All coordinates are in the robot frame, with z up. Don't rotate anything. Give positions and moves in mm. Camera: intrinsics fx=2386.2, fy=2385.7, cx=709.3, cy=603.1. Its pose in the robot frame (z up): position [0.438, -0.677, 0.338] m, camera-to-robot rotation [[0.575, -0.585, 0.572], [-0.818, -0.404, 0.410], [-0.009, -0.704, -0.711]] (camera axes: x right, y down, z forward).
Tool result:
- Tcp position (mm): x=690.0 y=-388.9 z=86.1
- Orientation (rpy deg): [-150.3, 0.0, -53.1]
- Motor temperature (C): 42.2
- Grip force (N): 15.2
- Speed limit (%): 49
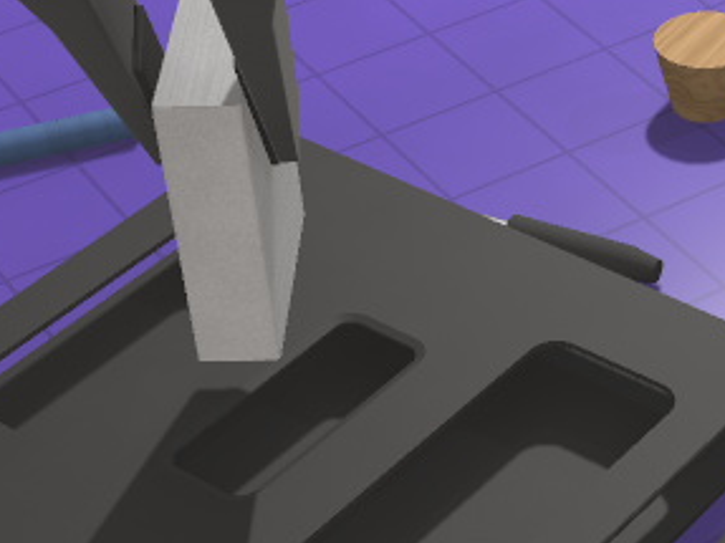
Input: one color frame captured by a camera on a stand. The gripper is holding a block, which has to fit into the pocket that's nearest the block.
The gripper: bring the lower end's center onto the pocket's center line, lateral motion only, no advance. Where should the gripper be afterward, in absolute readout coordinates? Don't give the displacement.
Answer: x=689.5 y=-395.8 z=86.1
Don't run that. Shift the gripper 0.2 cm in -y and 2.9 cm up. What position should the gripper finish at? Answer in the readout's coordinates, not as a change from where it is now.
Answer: x=690.0 y=-390.9 z=115.1
